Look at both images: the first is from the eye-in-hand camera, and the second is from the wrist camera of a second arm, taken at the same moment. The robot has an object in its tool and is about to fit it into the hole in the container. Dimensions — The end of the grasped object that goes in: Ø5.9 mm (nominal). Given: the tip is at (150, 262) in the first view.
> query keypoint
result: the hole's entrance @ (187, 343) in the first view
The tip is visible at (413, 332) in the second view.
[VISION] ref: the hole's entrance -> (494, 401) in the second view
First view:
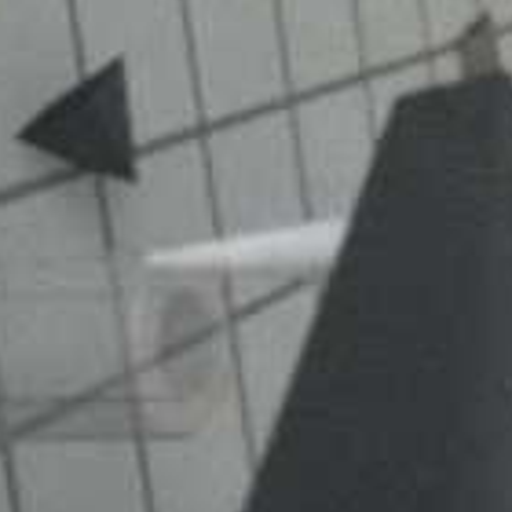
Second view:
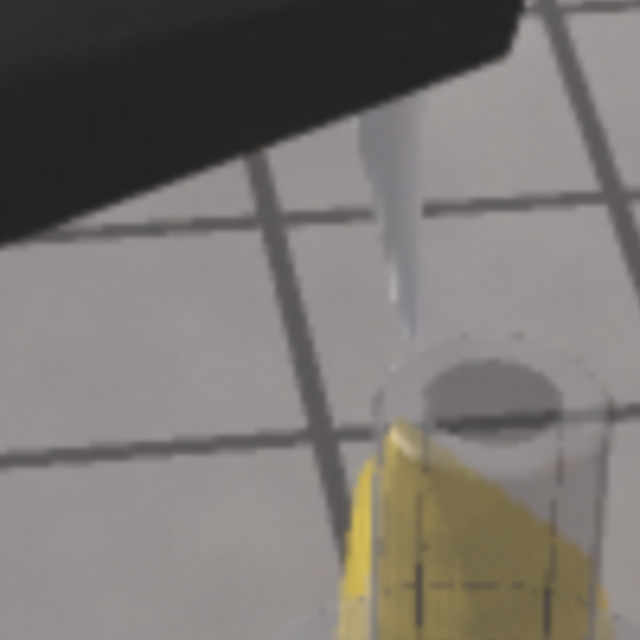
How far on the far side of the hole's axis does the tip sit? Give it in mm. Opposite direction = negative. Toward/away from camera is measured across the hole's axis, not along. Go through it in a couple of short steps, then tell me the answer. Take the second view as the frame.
The second view: tip at (413, 332), hole at (494, 401)
The first view: tip at (150, 262), hole at (187, 343)
Let g be the gap along the axis, d the offset away from the second view's camera, and s the offset to the right in the second view
s ≈ -5.1 mm
In the second view it looks 4.0 mm out along the axis: 0.79 g + 0.61 d + 0.01 s = 4.0
In the first view it looks -6.1 mm across the axis (down is positive): -1.0 d - 0.05 s = -6.1
Solving: g = 0.2 mm, d = 6.4 mm
Final answer: +6.4
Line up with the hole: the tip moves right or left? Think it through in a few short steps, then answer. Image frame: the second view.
Tip at (413, 332), hole at (494, 401)
Gap along the axis ≈ 0.2 mm
Pushed straight in, it lands at (413, 335)
Its miss has a component of 83.5 px left
Scale that way ≈ 16.33 px/mm
Offset = 83.5 / 16.33 = 5.1 mm
Final answer: Right
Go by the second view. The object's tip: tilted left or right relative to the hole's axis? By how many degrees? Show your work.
Tip at (413, 332)
10 mm back along its center line: (397, 199)
If it were straight, that would be at (419, 199)
The difference has a component of 21.2 px left
At about 16.57 px/mm, that's 21.2 / 16.57 = 1.3 mm
Its tail end leans asin(1.3 / 10) = 7° that way, so its tip points right
Final answer: 7° right
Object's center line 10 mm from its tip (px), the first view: (260, 255)
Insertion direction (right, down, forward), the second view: [-0.04, 0.78, 0.63]
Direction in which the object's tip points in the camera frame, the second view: [0.09, 0.78, 0.62]
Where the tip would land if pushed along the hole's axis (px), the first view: (147, 262)
